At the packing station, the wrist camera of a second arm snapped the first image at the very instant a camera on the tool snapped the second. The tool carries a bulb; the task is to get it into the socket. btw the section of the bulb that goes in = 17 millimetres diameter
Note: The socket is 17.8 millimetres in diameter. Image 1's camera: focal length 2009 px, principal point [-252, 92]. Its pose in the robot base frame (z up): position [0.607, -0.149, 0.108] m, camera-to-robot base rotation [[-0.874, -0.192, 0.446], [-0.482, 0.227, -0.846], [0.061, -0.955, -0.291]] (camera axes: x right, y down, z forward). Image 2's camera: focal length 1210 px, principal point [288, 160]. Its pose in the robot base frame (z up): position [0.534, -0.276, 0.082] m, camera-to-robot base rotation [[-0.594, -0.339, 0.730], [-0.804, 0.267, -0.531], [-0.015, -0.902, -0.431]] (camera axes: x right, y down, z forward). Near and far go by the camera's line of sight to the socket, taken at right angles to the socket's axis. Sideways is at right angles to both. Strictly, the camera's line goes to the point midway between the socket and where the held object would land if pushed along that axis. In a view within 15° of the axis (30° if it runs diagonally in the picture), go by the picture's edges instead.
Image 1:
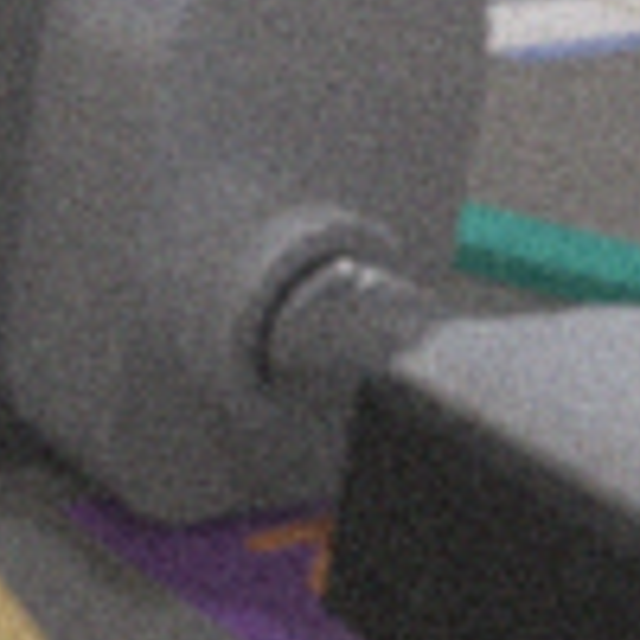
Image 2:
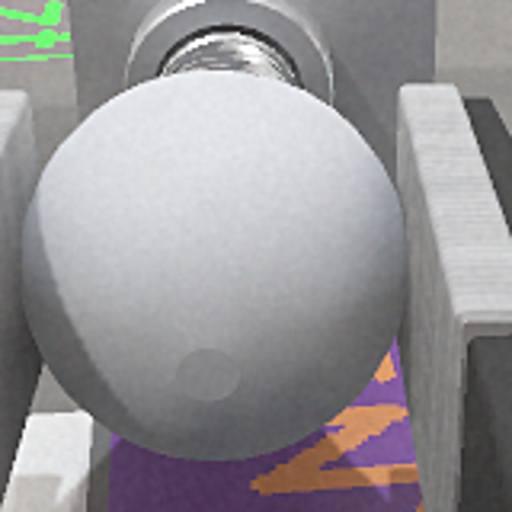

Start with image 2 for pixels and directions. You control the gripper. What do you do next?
It's lined up and straight, so slide it straight in.
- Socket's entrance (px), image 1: [322, 331]
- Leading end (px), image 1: [331, 334]
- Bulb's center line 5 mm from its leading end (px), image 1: [364, 353]
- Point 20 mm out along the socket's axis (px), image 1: [464, 414]
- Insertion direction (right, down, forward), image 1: [-0.43, -0.29, 0.86]
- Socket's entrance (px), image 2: [228, 96]
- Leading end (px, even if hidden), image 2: [228, 98]
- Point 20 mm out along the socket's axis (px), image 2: [221, 172]
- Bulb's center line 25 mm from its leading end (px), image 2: [220, 197]
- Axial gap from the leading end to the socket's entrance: 1.3 mm
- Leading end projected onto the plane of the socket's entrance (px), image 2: [228, 94]
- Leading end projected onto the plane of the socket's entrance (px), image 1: [322, 329]
